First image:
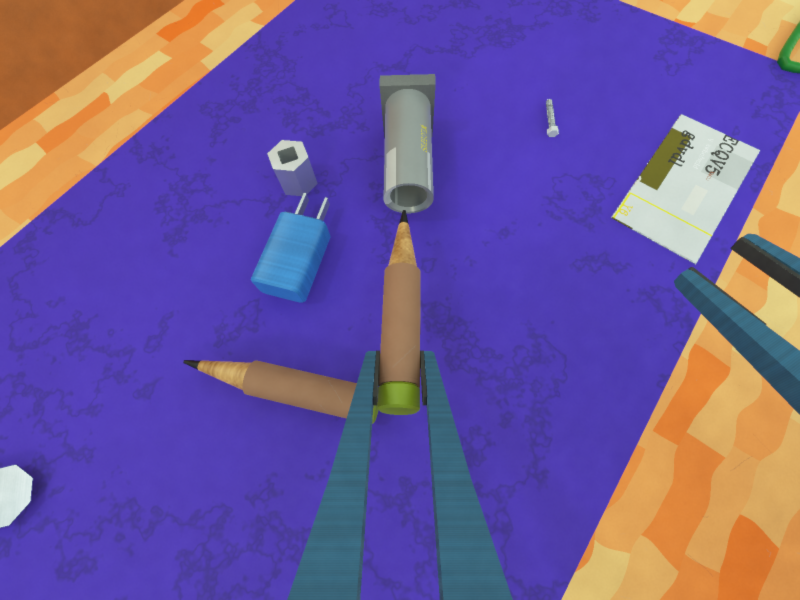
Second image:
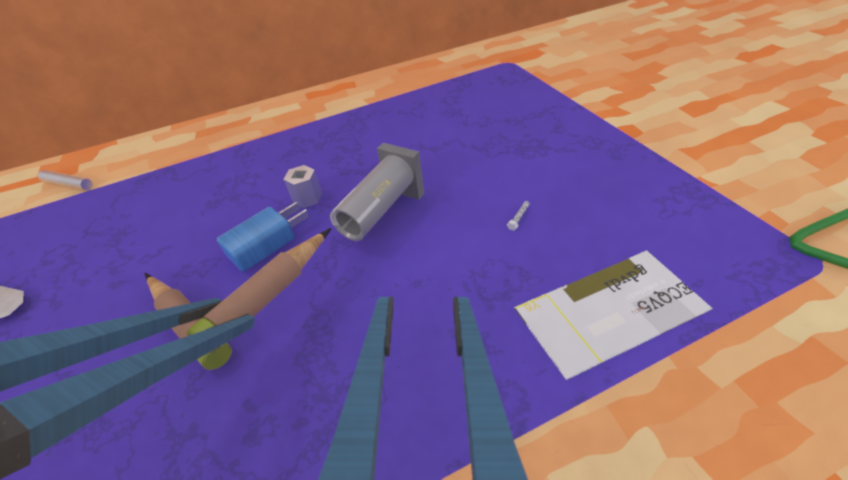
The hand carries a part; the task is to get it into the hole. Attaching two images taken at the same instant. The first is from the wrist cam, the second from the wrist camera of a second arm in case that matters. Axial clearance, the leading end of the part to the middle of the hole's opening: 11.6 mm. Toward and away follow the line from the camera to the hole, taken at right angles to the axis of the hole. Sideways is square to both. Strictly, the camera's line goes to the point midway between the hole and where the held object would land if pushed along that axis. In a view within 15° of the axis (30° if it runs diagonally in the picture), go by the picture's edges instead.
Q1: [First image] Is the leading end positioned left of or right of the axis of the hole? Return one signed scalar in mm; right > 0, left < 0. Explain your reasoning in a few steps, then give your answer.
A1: Leading end at (404, 210), hole at (408, 199)
Gap along the axis ≈ 11.6 mm
Pushed straight in, it lands at (404, 191)
Its miss has a component of 4.4 px left
Scale that way ≈ 1.94 px/mm
Offset = 4.4 / 1.94 = 2.3 mm
So: -2.3

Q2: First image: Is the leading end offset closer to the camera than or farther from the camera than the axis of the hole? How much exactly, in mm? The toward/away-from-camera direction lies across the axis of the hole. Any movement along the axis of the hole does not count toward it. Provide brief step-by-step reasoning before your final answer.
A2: The first image: leading end at (404, 210), hole at (408, 199)
The second image: leading end at (330, 228), hole at (346, 225)
Let g be the gap along the axis, d the offset away from the first image's camera, and s the offset to the right in the first image
s ≈ -2.3 mm
In the first image it looks 5.6 mm out along the axis: 0.81 g + 0.58 d = 5.6
In the second image it looks -5.9 mm across the axis (right is positive): 0.64 d + 0.77 s = -5.9
Solving: g = 11.5 mm, d = -6.5 mm
So: closer, 6.5 mm

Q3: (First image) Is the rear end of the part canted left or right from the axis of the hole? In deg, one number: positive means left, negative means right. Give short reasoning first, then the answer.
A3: Leading end at (404, 210)
50 mm back along its center line: (401, 300)
If it were straight, that would be at (404, 304)
The difference has a component of 2.7 px left
At about 2.24 px/mm, that's 2.7 / 2.24 = 1.2 mm
Its rear end leans asin(1.2 / 50) = 1° that way, so its leading end points right
So: 1
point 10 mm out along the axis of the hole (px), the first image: (408, 215)
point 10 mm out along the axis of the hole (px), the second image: (337, 235)
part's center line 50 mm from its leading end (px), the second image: (271, 280)
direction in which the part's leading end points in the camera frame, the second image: [0.52, -0.58, 0.63]
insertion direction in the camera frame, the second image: [0.49, -0.66, 0.58]
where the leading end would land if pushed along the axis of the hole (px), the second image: (341, 217)
